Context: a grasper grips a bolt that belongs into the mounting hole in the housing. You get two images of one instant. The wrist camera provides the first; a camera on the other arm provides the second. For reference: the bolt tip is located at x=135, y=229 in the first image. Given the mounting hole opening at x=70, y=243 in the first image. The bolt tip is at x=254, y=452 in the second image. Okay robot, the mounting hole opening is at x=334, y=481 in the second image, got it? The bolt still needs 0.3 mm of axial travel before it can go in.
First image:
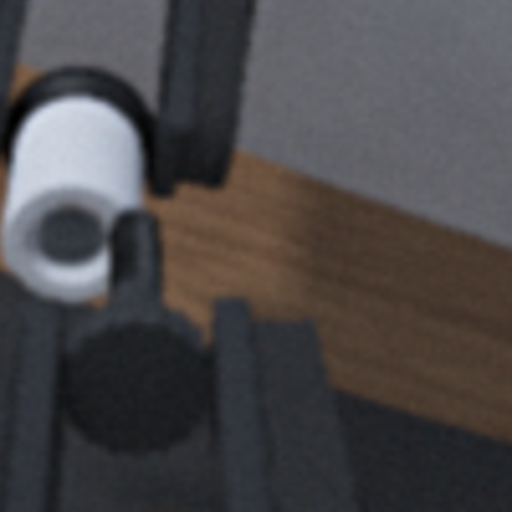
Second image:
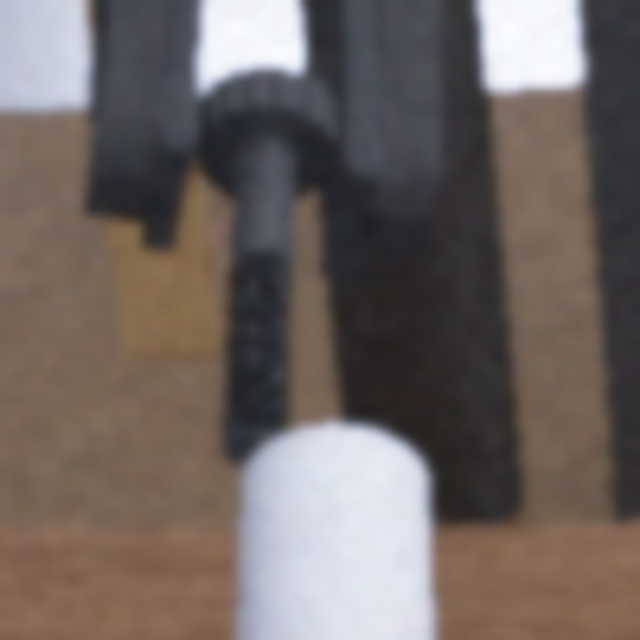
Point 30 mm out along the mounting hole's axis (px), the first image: x=53, y=448
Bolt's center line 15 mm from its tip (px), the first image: x=135, y=308
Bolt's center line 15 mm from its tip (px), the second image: x=261, y=258
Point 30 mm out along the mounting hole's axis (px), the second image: x=333, y=138
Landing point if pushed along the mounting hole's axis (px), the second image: x=254, y=455
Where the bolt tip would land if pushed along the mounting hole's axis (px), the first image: x=135, y=227
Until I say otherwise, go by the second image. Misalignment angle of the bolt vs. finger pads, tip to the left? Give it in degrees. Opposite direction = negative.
0
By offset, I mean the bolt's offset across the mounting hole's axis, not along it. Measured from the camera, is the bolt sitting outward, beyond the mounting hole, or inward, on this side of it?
Inward
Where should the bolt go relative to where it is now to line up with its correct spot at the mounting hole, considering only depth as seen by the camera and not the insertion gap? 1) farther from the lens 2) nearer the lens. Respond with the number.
1
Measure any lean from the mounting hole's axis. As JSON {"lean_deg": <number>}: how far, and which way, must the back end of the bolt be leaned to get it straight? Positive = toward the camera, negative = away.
{"lean_deg": -3}
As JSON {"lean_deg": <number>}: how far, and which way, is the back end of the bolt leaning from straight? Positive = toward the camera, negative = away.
{"lean_deg": 3}
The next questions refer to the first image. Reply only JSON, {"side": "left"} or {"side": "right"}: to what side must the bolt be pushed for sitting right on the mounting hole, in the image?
{"side": "left"}
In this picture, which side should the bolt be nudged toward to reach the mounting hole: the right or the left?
It should be nudged toward the left.
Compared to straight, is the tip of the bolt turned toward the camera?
No
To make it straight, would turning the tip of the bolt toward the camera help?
Yes
